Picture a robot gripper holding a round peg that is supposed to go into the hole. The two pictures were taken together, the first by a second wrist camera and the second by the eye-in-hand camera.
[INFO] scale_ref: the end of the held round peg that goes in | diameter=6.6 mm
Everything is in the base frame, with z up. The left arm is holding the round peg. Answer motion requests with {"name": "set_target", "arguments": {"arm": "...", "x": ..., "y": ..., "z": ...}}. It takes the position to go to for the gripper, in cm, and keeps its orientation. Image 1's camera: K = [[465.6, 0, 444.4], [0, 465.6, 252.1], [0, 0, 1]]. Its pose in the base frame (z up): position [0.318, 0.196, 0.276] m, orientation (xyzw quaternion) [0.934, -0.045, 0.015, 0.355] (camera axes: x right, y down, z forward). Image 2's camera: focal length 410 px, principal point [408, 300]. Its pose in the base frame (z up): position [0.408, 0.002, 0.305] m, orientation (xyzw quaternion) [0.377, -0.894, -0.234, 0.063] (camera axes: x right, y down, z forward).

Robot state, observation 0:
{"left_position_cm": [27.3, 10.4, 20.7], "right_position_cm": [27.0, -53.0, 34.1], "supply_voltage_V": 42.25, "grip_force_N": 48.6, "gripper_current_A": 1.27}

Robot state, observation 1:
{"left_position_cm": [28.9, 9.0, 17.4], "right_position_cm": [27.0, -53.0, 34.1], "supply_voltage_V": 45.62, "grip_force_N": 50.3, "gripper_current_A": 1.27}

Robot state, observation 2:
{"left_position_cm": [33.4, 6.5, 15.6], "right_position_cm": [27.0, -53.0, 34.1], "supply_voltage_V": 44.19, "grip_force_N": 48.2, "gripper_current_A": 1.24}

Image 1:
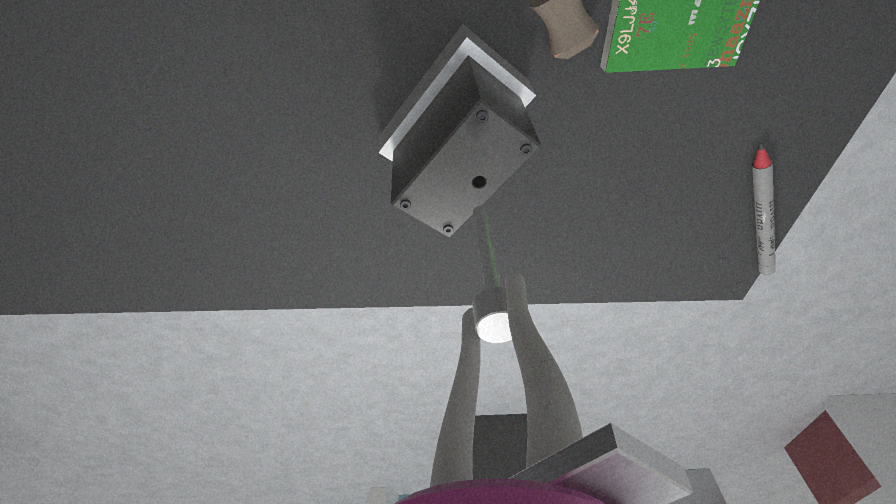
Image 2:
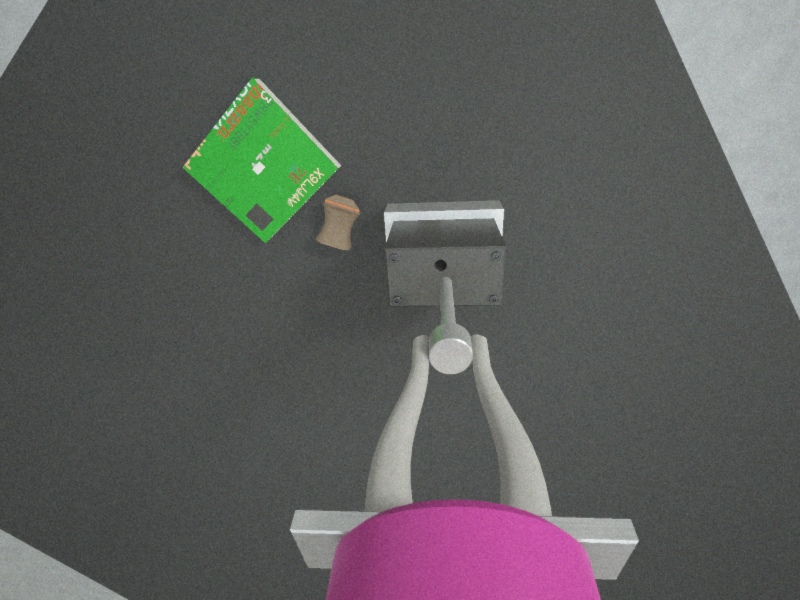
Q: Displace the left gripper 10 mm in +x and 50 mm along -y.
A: {"name": "set_target", "arguments": {"arm": "left", "x": 34.4, "y": 1.5, "z": 15.6}}

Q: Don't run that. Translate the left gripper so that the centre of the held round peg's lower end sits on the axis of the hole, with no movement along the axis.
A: {"name": "set_target", "arguments": {"arm": "left", "x": 33.6, "y": 6.7, "z": 15.6}}

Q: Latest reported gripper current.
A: 1.24 A
